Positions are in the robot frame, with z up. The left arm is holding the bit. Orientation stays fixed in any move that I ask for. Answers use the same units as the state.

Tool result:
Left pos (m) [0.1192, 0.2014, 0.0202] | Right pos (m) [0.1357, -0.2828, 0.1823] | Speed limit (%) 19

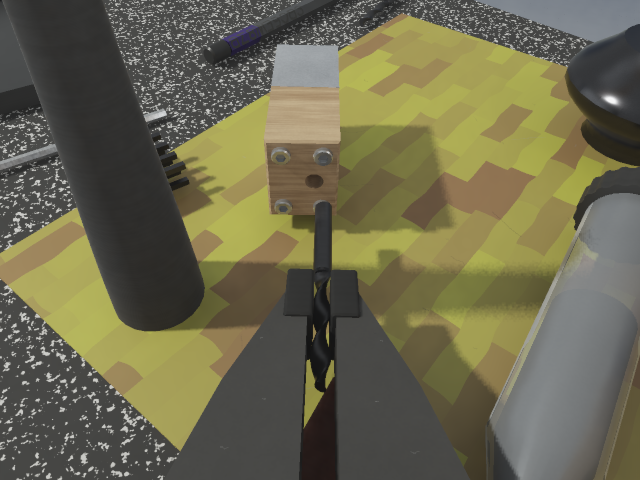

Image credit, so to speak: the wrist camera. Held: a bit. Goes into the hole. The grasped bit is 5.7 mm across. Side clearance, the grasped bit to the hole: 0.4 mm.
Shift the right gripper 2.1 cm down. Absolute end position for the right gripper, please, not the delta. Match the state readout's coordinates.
[0.1357, -0.2828, 0.1613]
